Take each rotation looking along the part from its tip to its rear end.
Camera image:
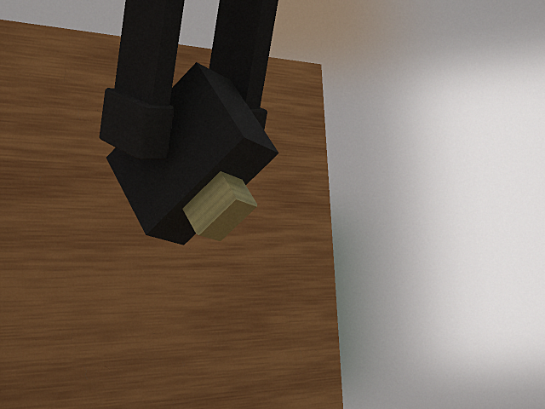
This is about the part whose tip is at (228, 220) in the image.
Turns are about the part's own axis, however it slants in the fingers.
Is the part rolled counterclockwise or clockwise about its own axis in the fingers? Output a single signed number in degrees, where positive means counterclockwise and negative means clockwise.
-20
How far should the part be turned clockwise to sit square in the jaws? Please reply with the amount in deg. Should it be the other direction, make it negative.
-20
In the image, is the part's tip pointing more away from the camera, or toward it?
Toward
